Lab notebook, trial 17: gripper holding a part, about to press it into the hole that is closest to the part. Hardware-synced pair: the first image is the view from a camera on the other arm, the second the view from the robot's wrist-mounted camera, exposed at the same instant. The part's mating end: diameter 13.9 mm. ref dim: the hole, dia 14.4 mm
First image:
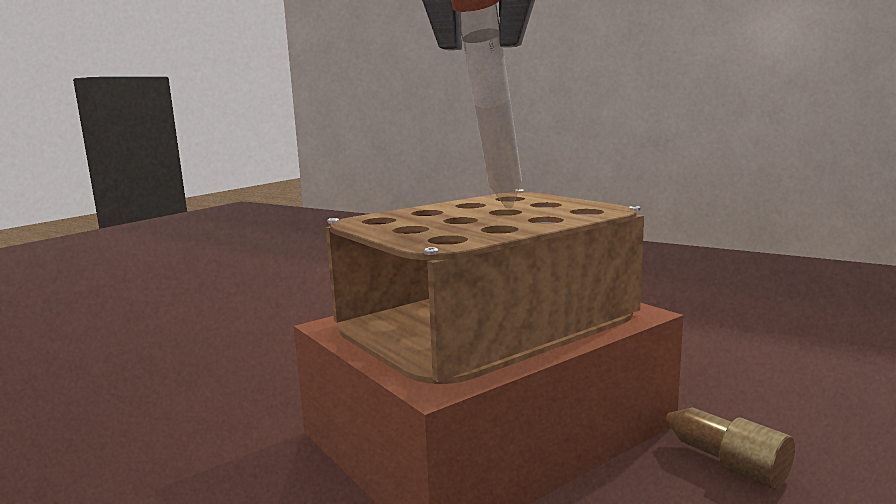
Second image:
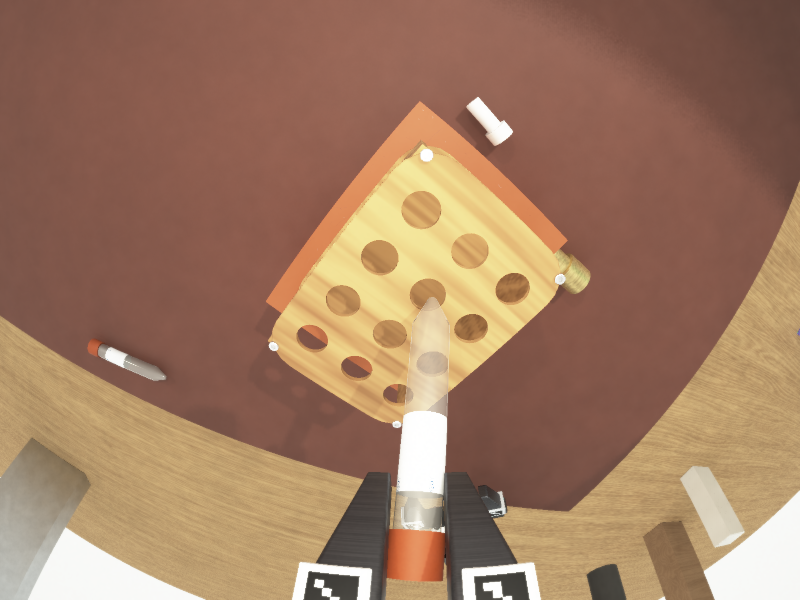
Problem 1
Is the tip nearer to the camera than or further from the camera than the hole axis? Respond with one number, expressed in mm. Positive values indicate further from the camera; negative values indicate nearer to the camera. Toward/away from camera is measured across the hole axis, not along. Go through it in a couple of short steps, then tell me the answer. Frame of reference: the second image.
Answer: The second image: tip at (432, 299), hole at (427, 295)
The first image: tip at (509, 206), hole at (505, 212)
Let g be the gap along the axis, d the offset away from the second image's camera, and s the offset to the right in the second image
s ≈ 1.7 mm
In the second image it looks 2.0 mm out along the axis: 0.44 g + 0.9 d - 0.01 s = 2.0
In the first image it looks 2.5 mm out along the axis: 0.98 g - 0.19 d - 0.01 s = 2.5
Solving: g = 2.7 mm, d = 0.9 mm
Answer: 0.9
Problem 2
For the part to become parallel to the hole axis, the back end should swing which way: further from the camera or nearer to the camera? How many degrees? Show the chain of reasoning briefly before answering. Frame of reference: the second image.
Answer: If it were straight, the part would be seen about 27° from end-on
It's seen about 51° from end-on
Its back end leans 51 - 27 = 24° further from the camera, so its tip points nearer to the camera
Answer: nearer, 24°
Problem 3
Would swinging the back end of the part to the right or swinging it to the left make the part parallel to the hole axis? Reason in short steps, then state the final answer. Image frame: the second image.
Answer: Tip at (432, 299)
50 mm back along its center line: (425, 421)
If it were straight, that would be at (439, 382)
The difference has a component of 17.4 px to the left
At about 3.38 px/mm, that's 17.4 / 3.38 = 5.1 mm
Its back end leans asin(5.1 / 50) = 6° that way, so its tip points to the right
Answer: right
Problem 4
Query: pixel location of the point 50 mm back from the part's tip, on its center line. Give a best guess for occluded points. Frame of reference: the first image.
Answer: (491, 97)
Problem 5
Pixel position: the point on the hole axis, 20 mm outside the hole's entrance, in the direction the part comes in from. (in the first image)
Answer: (504, 165)
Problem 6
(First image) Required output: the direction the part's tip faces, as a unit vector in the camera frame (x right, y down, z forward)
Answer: [0.19, 0.79, 0.58]
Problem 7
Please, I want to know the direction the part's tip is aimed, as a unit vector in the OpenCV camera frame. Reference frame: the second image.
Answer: [0.08, -0.78, 0.63]
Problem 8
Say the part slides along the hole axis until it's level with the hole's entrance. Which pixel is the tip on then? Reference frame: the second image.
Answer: (432, 296)
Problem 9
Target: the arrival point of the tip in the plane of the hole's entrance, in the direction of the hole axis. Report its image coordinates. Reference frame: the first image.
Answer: (509, 212)
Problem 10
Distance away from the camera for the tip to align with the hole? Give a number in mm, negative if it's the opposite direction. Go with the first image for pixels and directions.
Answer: 0.9
